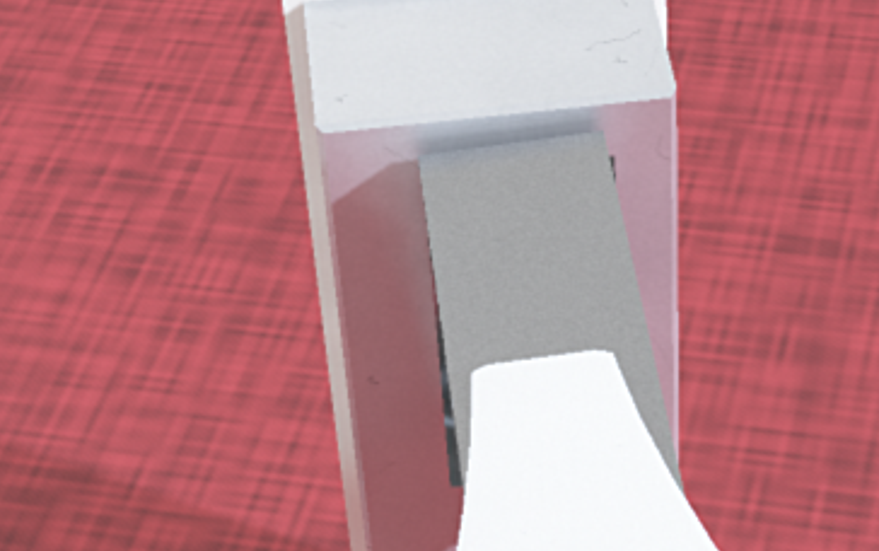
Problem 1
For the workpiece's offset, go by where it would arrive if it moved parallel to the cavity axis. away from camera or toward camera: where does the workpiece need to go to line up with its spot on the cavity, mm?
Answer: away from camera, 5.5 mm
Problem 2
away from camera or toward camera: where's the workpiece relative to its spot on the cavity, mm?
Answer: toward camera, 5.5 mm
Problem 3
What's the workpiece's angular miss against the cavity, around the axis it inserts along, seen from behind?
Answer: 2 degrees counterclockwise
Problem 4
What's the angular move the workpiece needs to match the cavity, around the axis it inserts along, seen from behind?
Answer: 2 degrees clockwise
